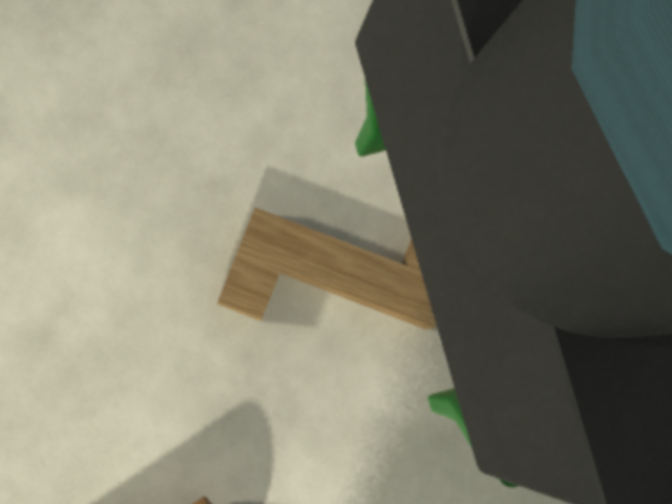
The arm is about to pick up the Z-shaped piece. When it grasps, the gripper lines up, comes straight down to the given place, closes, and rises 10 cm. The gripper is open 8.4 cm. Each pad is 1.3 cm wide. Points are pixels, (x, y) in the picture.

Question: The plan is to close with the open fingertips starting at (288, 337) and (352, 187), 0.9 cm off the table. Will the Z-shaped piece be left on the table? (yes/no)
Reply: no
